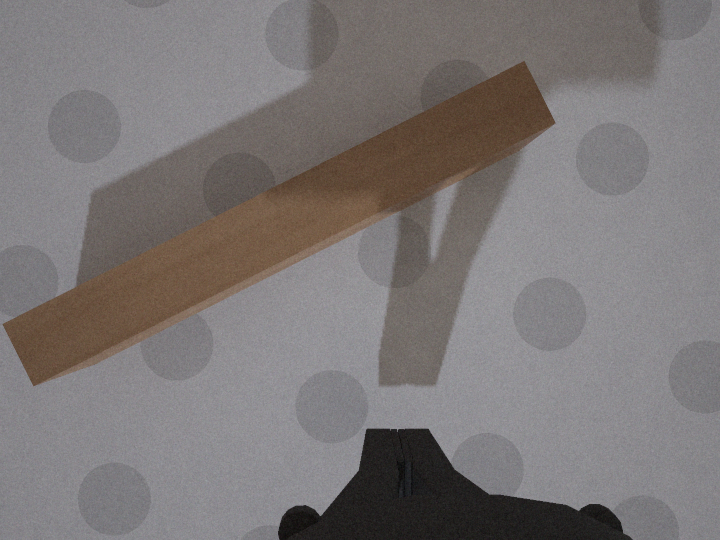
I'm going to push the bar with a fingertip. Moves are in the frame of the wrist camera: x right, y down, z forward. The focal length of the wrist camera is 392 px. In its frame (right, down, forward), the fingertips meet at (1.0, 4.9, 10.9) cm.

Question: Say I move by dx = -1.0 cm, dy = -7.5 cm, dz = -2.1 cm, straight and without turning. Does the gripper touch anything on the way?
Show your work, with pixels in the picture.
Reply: Path of the gripper's tip: (397, 446) to (363, 154)
Height above the table: 1.2 cm to 3.3 cm
Nothing is in the way.
Answer: No
